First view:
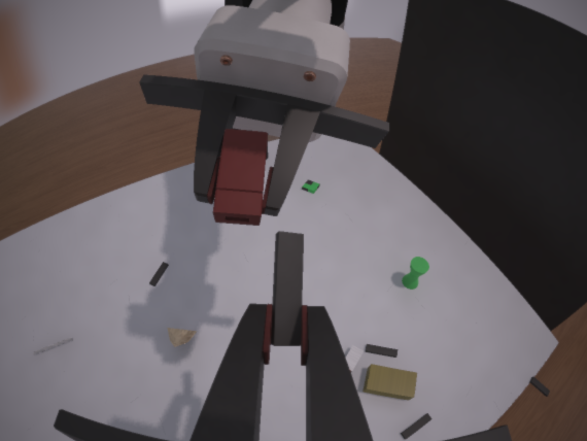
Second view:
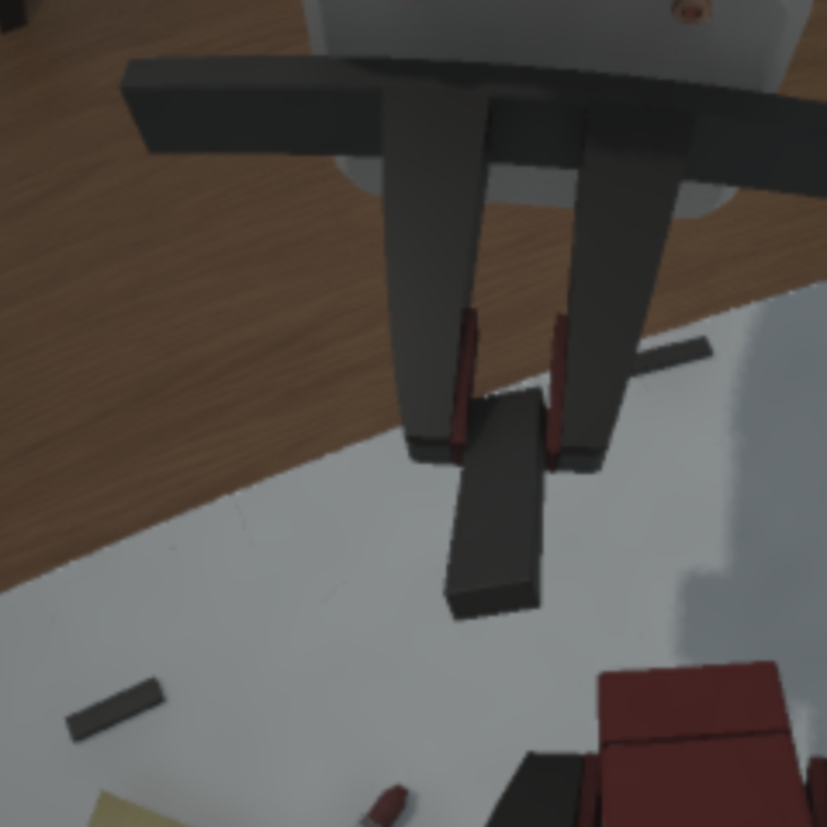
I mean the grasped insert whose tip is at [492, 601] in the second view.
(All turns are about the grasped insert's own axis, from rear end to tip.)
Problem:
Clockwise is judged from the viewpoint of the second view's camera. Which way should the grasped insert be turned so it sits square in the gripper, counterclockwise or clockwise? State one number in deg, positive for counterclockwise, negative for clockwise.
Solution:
-16.3

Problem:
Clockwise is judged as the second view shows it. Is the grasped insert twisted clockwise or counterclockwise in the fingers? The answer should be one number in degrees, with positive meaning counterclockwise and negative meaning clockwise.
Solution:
16.3

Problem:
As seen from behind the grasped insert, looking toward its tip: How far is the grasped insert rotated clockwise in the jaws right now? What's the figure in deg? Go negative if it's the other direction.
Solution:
16.3
